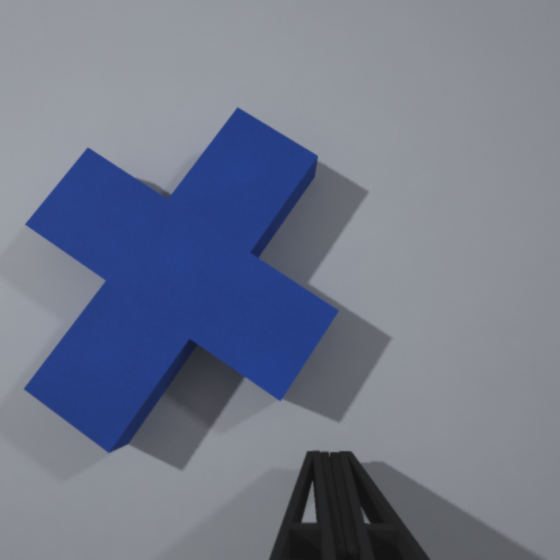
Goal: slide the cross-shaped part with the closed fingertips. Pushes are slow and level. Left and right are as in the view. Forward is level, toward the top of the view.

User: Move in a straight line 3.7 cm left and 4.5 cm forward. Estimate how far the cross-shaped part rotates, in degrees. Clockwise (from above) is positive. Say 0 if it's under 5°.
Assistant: 0

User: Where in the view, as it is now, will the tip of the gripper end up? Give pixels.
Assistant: (190, 288)

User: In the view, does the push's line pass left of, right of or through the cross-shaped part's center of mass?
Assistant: Through it
